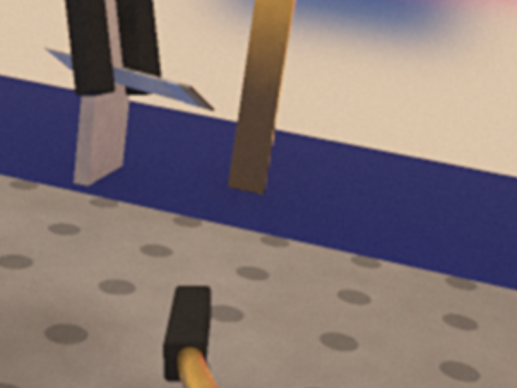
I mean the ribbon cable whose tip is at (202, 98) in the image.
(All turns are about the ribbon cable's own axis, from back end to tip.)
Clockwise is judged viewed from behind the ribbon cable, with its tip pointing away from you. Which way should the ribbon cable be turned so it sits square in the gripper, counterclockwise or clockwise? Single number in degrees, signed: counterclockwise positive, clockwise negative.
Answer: -31
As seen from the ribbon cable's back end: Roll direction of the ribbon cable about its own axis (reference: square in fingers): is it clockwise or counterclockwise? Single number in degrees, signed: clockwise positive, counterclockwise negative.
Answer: -31
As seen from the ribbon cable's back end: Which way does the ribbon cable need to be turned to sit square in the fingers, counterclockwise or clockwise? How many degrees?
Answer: 31° clockwise
